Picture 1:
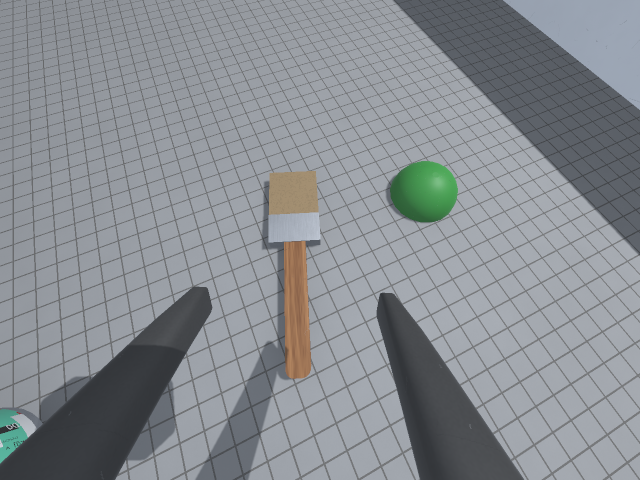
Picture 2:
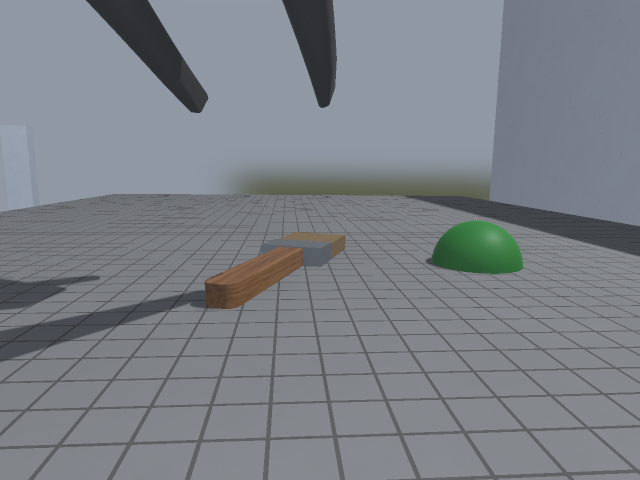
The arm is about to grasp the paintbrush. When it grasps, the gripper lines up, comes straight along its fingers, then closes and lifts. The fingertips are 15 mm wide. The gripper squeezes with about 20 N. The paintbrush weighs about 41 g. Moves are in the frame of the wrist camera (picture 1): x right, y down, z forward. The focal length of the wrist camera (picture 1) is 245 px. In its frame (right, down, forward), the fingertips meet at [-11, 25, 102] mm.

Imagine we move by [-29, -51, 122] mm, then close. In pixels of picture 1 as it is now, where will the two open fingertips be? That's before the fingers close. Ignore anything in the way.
[237, 211] and [314, 213]

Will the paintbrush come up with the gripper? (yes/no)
no
